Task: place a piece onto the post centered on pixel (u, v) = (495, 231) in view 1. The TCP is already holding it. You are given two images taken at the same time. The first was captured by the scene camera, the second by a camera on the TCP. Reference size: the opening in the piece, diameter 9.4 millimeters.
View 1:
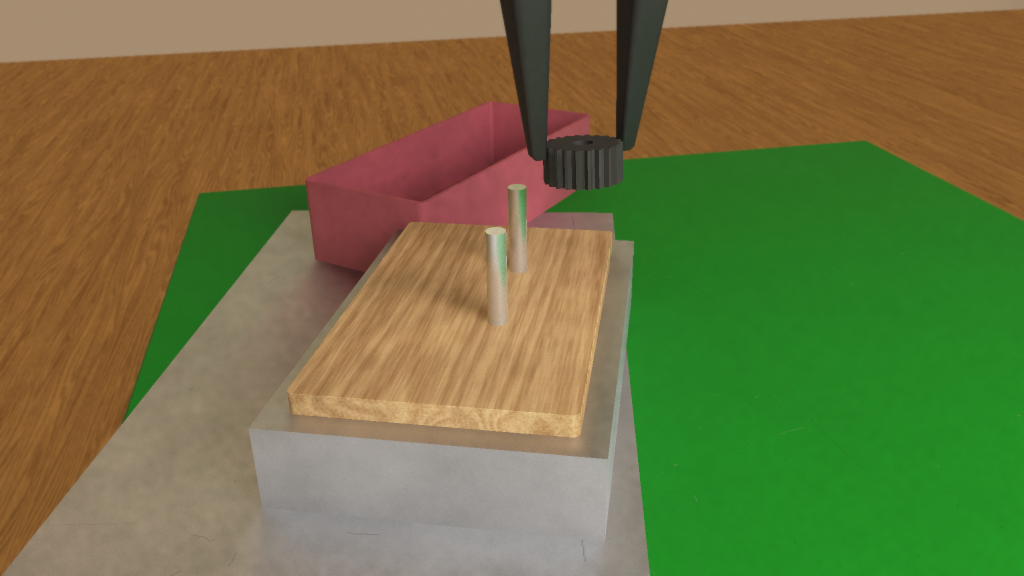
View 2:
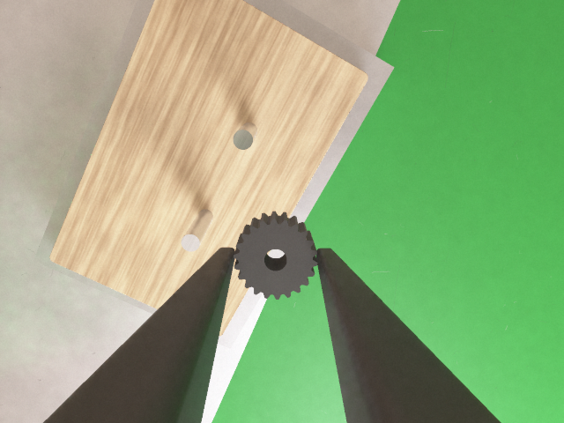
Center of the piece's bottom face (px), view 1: [583, 180]
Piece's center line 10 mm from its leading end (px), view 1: [582, 158]
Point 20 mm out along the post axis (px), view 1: [494, 186]
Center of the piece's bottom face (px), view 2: [275, 248]
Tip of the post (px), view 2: [190, 243]
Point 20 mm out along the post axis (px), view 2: [181, 259]
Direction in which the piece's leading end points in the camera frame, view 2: [-0.01, -0.20, 0.98]
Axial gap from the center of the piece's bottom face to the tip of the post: 16.4 mm
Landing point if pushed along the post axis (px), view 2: [275, 236]
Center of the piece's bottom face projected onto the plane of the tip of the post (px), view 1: [582, 215]
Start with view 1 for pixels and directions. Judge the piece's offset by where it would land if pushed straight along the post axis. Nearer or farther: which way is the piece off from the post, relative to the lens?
Farther
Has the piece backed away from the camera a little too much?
Yes
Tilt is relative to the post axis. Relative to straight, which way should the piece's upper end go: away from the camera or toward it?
Its upper end should go toward the camera.
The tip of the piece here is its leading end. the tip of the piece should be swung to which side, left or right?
left
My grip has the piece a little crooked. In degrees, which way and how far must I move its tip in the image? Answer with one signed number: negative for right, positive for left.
2°
